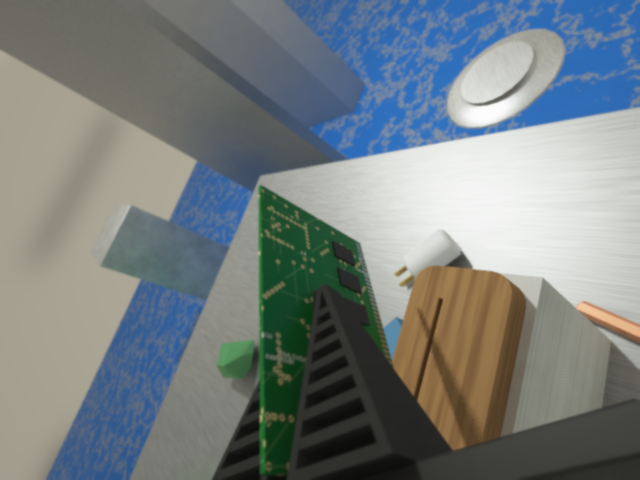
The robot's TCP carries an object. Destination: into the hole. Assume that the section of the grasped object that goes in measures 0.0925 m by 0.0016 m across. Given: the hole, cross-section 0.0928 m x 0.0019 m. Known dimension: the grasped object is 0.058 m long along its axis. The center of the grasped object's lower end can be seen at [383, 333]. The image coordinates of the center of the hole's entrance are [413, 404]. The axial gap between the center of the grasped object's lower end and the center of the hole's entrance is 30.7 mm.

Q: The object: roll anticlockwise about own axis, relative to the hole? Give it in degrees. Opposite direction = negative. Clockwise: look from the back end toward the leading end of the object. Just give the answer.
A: 38
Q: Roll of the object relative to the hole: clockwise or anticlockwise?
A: anticlockwise
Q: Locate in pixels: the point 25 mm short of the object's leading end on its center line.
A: [338, 316]
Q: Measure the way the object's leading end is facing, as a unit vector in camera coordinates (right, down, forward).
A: [0.72, 0.39, 0.57]
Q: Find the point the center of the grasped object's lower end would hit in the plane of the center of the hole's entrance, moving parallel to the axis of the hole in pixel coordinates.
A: [426, 349]
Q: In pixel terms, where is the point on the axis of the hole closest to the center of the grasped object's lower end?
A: [366, 394]
